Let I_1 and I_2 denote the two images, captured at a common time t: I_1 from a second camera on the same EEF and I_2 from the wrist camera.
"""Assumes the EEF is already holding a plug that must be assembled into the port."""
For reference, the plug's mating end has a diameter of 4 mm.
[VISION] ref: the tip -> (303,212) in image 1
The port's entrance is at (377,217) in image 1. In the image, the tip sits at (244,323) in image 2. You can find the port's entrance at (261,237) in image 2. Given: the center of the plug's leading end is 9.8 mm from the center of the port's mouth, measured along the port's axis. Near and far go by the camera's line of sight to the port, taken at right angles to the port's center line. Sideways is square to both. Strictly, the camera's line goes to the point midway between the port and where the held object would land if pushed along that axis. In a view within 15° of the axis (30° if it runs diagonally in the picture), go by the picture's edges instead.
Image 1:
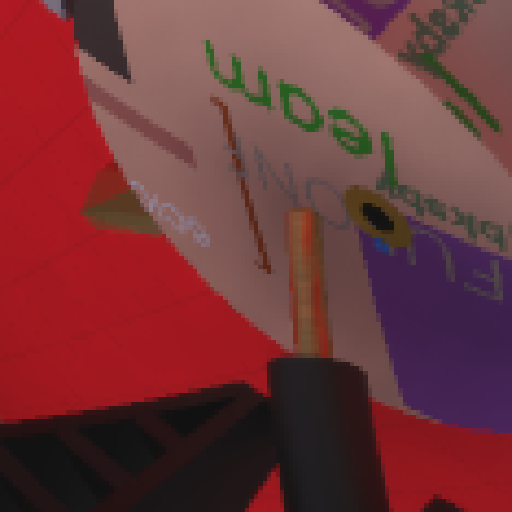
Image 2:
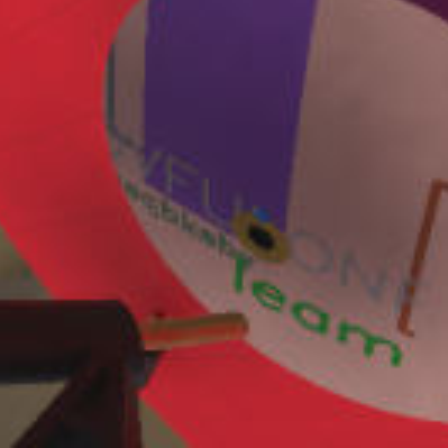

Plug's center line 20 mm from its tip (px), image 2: (111,338)
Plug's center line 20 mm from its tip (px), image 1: (318,391)
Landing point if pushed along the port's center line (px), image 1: (345,157)
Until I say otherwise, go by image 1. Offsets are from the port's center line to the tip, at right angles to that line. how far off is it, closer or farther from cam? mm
closer, 5.9 mm
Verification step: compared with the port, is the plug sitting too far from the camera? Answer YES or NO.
NO
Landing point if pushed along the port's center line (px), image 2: (277,283)
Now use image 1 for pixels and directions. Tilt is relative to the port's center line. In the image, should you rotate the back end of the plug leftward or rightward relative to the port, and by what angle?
Leftward, 33°
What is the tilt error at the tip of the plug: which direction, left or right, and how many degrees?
Left, 33°
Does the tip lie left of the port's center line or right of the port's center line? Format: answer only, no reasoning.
Left
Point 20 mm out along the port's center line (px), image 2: (183,323)
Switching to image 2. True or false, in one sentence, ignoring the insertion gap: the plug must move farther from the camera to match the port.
False, it must not move farther from the camera.
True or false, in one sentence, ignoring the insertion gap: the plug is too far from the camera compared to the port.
True, it is too far from the camera.
